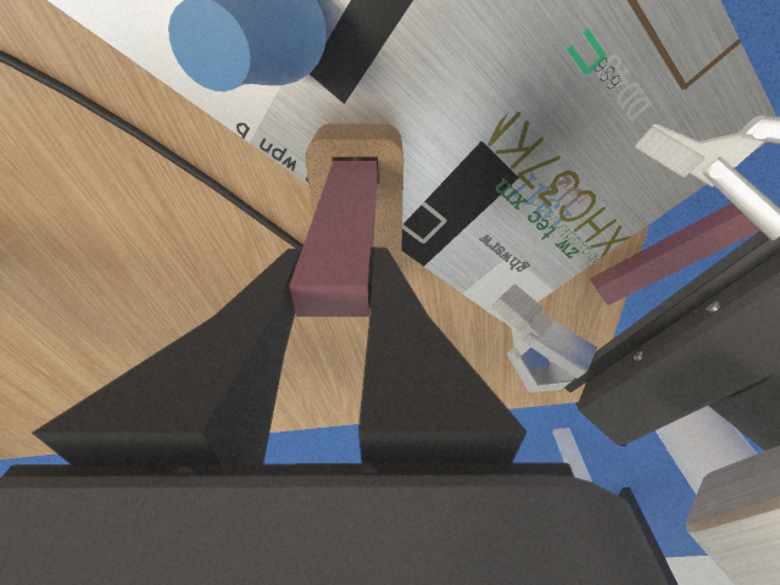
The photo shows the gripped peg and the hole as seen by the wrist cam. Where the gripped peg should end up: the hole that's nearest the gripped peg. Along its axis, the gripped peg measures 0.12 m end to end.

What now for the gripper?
It's lined up and straight, so slide it straight in.
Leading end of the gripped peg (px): [355, 173]
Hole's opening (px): [356, 170]
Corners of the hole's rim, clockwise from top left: [333, 157], [377, 157], [378, 182], [335, 182]
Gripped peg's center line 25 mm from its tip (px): [352, 189]
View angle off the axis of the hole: 20.8°
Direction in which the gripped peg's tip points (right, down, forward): [0.00, -0.64, 0.77]
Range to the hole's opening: 23.4 cm
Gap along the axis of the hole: 5.5 mm
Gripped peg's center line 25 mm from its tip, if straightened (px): [352, 189]
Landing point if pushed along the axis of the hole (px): [356, 169]
